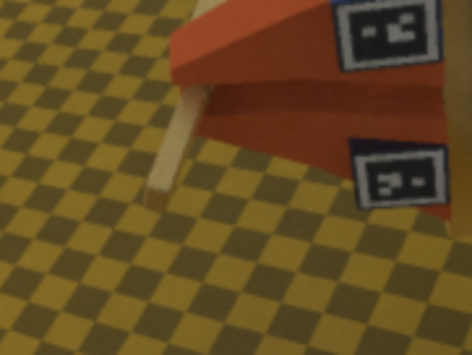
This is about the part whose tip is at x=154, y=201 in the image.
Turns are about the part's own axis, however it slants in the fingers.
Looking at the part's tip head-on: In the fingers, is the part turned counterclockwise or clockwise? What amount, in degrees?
clockwise, 17°
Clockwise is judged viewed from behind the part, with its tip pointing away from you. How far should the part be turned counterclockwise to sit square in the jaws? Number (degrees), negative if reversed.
-17
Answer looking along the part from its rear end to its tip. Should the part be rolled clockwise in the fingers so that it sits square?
yes
